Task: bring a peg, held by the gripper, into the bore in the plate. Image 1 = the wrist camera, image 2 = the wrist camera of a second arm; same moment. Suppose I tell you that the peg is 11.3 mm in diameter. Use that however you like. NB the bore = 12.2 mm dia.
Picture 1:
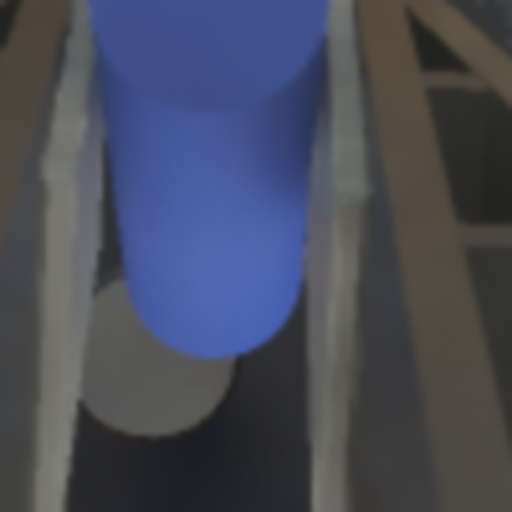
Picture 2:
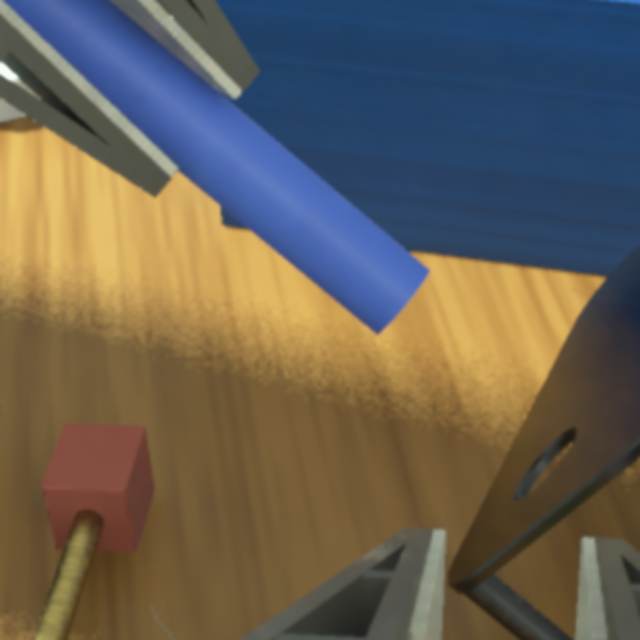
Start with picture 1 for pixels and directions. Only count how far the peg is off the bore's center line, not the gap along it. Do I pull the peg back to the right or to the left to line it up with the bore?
left
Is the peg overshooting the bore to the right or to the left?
right
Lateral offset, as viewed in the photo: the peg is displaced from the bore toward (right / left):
Right
